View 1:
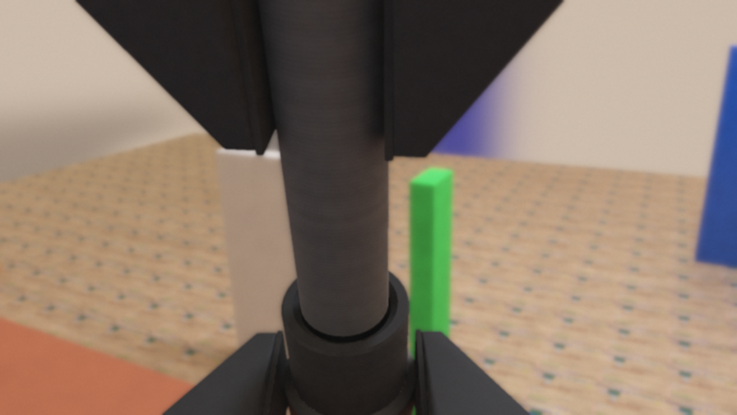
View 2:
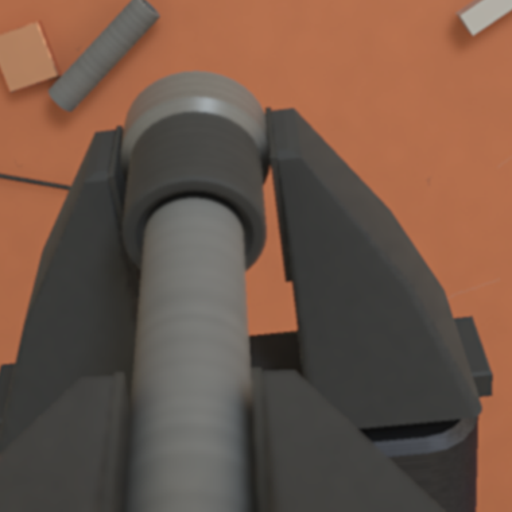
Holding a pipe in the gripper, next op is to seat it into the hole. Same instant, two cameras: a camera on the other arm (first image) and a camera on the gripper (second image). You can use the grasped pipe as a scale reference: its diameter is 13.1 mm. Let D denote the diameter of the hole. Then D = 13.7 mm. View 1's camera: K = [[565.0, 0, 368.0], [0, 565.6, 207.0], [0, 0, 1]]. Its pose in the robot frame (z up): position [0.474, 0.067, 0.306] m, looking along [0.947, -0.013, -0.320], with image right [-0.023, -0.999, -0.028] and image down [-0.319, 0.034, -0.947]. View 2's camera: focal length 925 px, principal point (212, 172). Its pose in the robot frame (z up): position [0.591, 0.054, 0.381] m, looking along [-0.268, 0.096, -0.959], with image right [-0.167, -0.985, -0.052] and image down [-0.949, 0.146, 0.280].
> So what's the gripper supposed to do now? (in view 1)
It's lined up and straight, so slide it straight in.
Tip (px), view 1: (344, 301)
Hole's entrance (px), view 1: (345, 301)
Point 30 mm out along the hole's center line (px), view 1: (333, 126)
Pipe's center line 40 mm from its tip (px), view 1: (327, 43)
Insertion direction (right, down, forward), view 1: [0.02, 0.78, 0.62]
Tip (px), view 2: (193, 237)
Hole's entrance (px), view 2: (194, 236)
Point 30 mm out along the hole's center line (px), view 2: (192, 416)
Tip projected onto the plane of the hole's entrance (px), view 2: (193, 236)
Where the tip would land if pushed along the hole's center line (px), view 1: (344, 301)
